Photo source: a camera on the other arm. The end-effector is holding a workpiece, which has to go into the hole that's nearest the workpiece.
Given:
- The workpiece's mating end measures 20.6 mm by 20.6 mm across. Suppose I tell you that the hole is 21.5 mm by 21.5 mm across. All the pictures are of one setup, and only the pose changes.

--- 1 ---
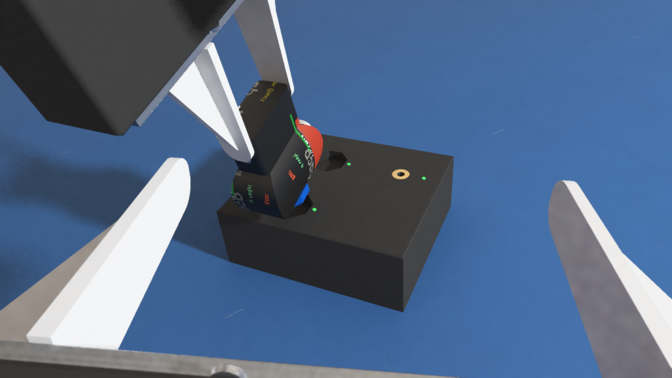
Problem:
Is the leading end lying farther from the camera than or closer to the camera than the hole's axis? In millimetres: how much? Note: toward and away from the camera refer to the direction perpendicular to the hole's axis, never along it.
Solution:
3 mm closer
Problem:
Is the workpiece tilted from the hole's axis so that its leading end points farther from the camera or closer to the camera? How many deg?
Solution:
13.9° farther
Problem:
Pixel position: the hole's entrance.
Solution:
[292, 204]
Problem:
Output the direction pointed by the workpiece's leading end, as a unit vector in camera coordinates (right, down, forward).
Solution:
[0.18, 0.62, 0.77]

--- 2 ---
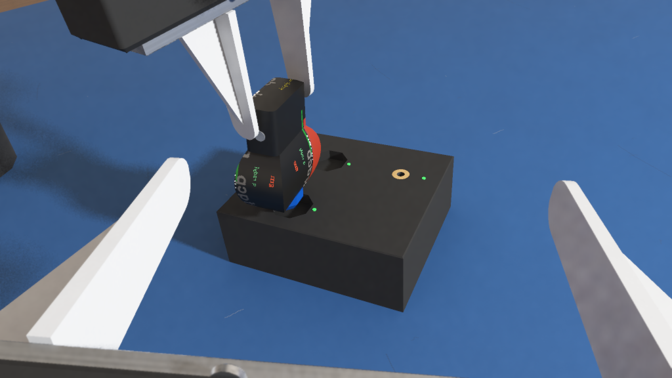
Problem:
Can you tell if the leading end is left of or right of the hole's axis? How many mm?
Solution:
5 mm left
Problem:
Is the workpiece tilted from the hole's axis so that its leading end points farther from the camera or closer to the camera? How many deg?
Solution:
0.4° closer
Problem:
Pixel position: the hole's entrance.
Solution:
[292, 204]
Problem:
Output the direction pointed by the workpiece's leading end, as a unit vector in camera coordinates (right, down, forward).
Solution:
[0.01, 0.82, 0.57]

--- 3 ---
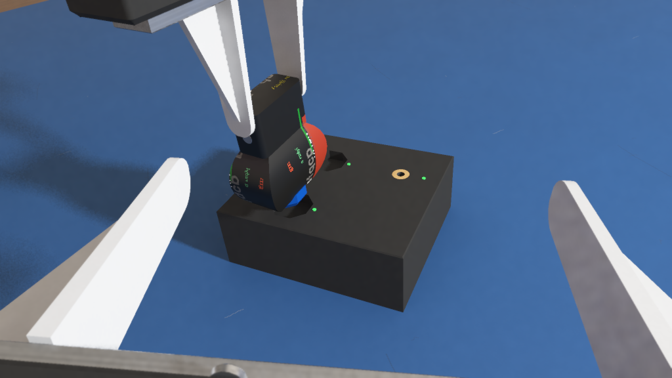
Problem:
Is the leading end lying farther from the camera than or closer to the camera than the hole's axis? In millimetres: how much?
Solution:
0 mm
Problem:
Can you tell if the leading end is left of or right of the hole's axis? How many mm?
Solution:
2 mm left
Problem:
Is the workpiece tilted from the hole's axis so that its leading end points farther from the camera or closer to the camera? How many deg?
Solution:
3.2° farther
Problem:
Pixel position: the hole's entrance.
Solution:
[292, 204]
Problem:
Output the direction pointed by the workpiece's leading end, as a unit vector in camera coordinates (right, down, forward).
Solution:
[0.11, 0.77, 0.63]

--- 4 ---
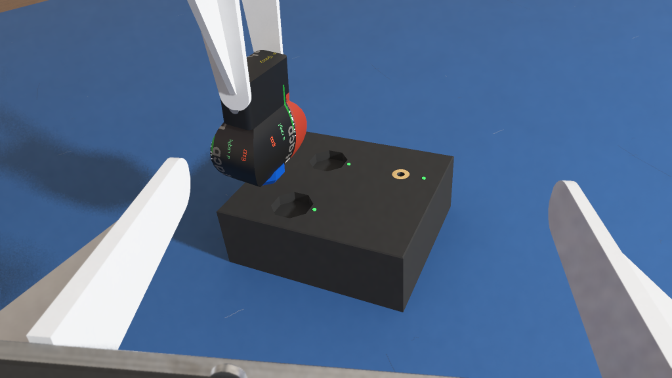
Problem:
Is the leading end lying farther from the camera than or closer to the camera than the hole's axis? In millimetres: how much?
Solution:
9 mm farther
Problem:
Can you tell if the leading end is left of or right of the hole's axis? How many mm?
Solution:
12 mm left
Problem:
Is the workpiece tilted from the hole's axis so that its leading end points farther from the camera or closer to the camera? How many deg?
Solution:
2.4° farther
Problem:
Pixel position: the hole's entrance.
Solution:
[292, 204]
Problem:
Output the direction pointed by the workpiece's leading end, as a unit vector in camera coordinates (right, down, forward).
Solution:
[0.00, 0.79, 0.61]

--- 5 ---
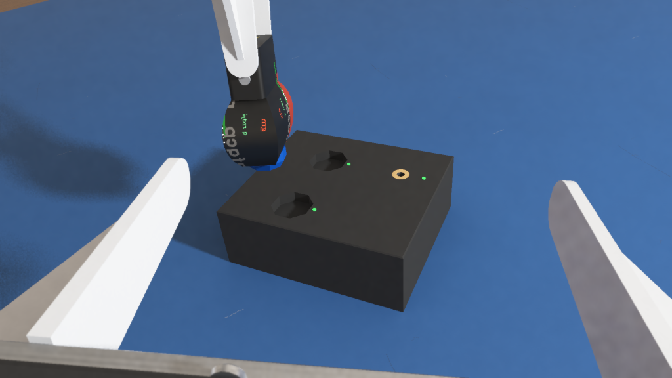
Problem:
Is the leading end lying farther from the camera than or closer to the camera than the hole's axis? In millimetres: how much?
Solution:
7 mm farther
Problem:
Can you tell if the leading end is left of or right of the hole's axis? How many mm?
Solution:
10 mm left
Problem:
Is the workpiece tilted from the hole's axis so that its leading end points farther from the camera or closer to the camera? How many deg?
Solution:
10.2° closer
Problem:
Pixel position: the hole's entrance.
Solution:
[292, 204]
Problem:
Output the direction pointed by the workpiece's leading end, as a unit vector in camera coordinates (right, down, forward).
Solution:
[0.08, 0.90, 0.43]

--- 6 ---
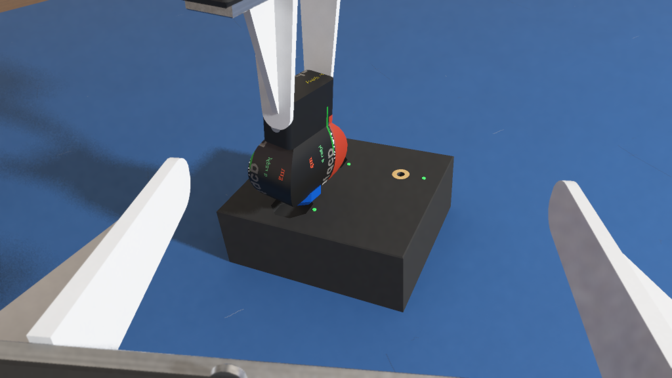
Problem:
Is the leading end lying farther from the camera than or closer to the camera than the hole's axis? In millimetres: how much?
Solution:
3 mm closer
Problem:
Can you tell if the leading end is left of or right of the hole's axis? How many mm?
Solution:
5 mm right
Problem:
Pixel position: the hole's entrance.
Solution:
[292, 204]
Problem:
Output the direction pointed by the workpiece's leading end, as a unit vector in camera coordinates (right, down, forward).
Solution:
[-0.03, 0.81, 0.59]

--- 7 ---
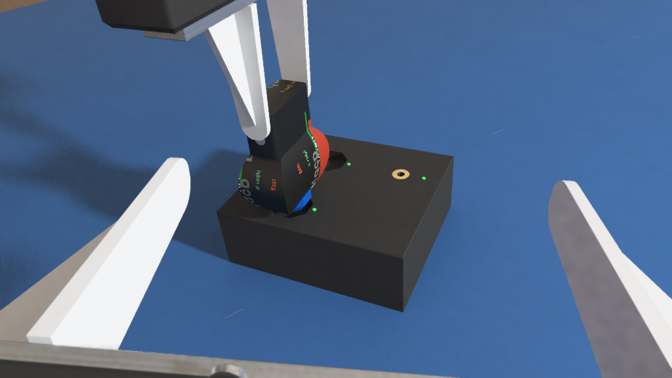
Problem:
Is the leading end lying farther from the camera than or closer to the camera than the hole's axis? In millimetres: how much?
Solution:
0 mm
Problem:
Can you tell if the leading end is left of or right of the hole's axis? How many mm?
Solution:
0 mm
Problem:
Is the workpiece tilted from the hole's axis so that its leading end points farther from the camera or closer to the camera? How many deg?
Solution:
0.0°
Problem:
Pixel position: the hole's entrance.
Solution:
[292, 204]
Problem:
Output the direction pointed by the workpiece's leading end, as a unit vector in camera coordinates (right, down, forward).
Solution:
[0.08, 0.81, 0.59]

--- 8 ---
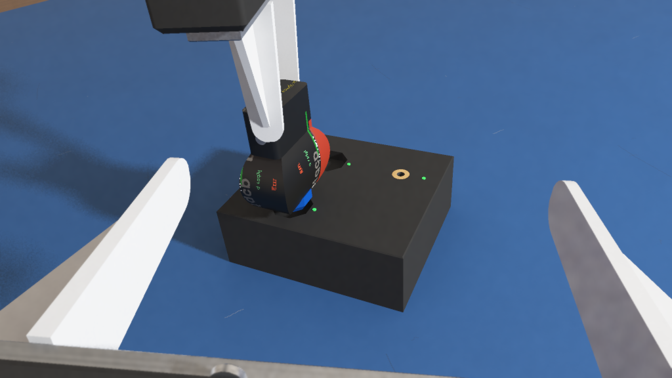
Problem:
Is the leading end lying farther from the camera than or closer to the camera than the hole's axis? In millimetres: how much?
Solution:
0 mm
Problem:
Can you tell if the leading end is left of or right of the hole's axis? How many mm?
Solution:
0 mm
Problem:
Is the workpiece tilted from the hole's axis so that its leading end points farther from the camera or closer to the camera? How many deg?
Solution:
0.0°
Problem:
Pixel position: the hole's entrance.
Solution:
[292, 204]
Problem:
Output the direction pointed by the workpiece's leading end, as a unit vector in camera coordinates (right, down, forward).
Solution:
[0.08, 0.81, 0.59]
